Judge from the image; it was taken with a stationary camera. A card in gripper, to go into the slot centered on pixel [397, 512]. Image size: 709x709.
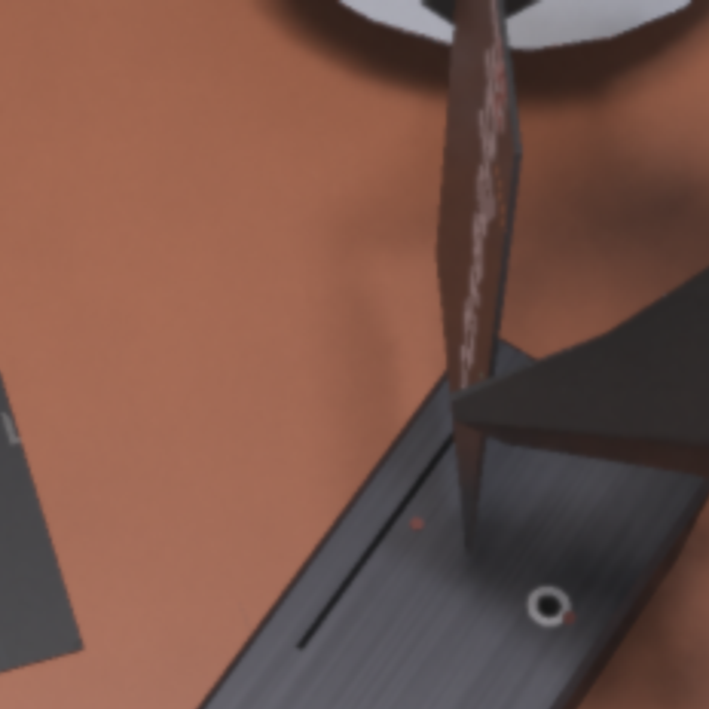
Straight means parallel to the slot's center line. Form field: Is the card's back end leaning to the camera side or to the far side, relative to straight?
The back end leans 6° to the far side.

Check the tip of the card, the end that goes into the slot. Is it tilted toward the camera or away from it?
Toward the camera

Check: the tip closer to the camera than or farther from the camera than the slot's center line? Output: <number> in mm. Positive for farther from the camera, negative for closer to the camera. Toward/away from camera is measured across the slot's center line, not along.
13.9

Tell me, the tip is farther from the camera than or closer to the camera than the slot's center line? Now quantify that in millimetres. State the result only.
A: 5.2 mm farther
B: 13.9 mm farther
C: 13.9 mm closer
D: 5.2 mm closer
B

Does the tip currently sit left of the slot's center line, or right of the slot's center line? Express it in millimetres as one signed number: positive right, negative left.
4.3

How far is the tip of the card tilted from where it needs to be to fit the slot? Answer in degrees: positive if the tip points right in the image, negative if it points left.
+5°

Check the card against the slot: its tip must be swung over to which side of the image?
Left

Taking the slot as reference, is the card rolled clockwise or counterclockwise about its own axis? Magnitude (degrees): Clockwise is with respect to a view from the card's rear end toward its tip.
37° counterclockwise
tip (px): (453,399)
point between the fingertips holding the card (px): (459,209)
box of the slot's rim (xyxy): [299, 385, 491, 645]
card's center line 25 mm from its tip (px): (463,296)
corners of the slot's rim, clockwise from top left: (484,385), (491,389), (306,645), (299,641)
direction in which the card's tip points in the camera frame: [0.03, 0.45, 0.89]
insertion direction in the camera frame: [-0.02, 0.34, 0.94]
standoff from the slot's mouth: 12.9 mm
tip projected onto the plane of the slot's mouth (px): (443,439)
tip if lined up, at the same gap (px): (405,475)
